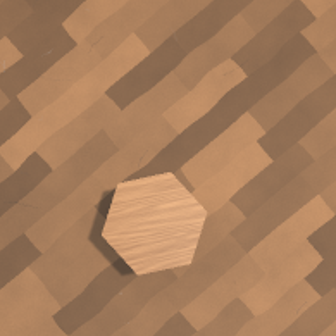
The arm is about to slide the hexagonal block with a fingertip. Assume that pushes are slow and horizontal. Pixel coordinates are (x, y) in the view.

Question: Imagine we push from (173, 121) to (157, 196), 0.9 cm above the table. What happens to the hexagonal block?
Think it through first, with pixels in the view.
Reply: In the view, it goes mostly down.
The center of mass is at (152, 225).
The push's line passes through the center of mass.
Pushing down, through the center of mass, slides it with almost no turn.
Answer: It slides along with almost no turn.
